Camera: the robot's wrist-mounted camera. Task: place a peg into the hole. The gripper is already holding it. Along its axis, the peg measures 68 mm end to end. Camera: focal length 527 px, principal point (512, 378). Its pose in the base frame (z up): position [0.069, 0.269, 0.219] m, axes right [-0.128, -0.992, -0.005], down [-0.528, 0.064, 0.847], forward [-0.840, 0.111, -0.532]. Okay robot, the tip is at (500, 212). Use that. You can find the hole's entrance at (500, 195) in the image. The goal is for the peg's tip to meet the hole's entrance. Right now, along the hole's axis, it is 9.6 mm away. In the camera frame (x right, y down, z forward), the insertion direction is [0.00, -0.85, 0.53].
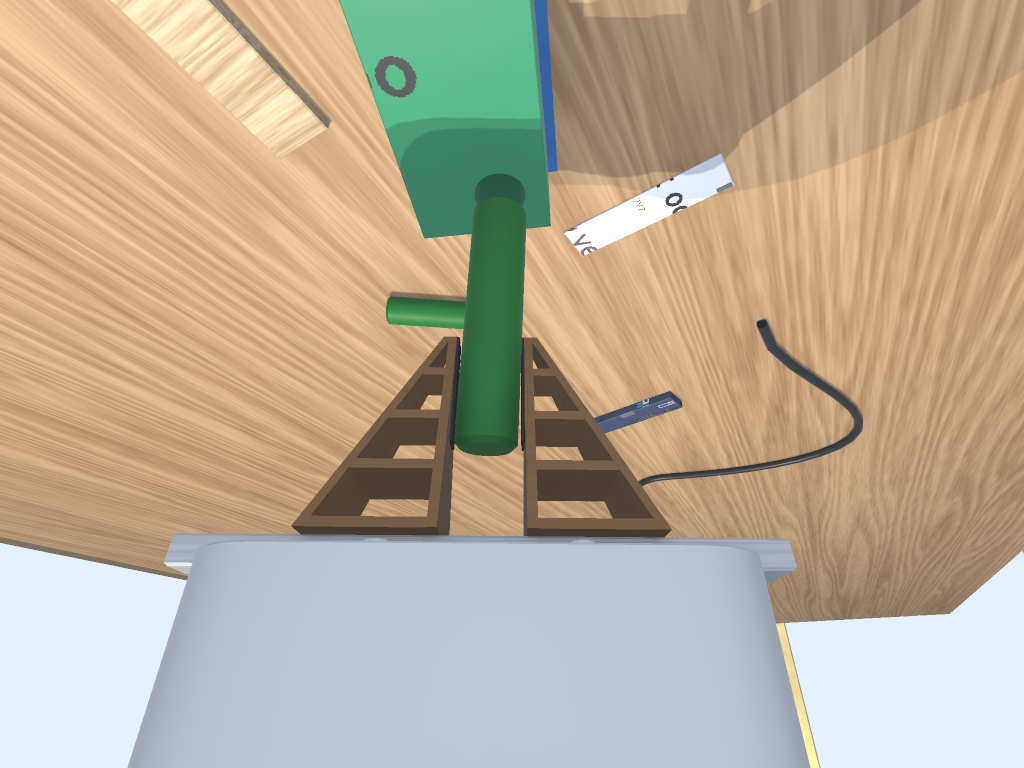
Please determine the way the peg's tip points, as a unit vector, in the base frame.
[0.16, -0.06, -0.99]
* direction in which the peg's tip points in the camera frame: [0.04, -0.92, 0.38]

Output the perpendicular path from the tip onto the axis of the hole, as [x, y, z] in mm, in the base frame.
[-2.1, 0.5, 0.0]

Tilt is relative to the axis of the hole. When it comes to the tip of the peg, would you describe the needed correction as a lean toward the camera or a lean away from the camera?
Away
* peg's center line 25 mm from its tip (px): (495, 288)
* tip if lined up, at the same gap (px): (499, 218)

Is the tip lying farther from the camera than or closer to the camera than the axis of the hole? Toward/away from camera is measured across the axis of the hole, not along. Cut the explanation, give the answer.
closer

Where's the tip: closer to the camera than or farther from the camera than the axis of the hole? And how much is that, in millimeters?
2.1 mm closer

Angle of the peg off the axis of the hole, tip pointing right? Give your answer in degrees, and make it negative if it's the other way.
1.7

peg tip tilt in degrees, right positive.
1.7

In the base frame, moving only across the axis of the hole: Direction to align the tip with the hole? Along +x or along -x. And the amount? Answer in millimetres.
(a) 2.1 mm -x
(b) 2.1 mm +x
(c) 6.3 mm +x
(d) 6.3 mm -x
a

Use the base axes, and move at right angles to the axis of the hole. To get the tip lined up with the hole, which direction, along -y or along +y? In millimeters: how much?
0.5 mm +y
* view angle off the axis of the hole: 38.8°
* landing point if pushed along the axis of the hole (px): (500, 189)
